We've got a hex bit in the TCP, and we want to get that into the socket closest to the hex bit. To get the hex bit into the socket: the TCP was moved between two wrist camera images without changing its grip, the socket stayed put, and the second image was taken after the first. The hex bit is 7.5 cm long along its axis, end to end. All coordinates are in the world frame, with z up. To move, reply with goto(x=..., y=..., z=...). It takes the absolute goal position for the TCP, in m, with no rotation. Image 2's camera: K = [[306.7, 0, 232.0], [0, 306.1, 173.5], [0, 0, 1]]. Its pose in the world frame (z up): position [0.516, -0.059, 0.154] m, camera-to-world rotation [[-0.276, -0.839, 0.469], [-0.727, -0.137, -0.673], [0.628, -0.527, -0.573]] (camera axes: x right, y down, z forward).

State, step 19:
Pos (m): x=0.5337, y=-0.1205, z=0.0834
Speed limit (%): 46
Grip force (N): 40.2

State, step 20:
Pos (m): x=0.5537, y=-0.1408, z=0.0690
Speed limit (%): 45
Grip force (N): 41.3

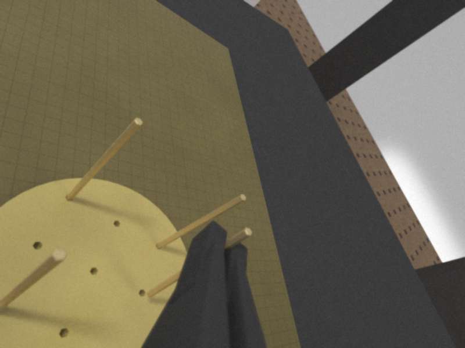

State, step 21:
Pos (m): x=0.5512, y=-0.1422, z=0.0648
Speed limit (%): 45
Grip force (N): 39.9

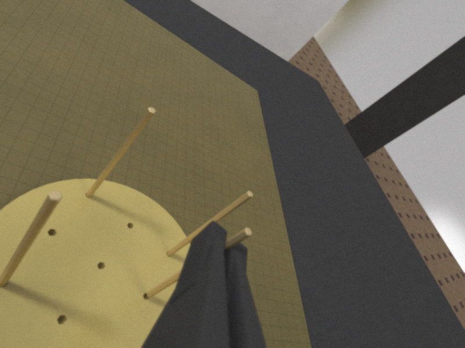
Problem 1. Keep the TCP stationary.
goto(x=0.5512, y=-0.1422, z=0.0648)
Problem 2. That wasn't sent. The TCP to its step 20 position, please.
goto(x=0.5537, y=-0.1408, z=0.0690)
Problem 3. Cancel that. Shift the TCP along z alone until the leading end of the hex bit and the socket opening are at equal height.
goto(x=0.5512, y=-0.1422, z=0.0613)
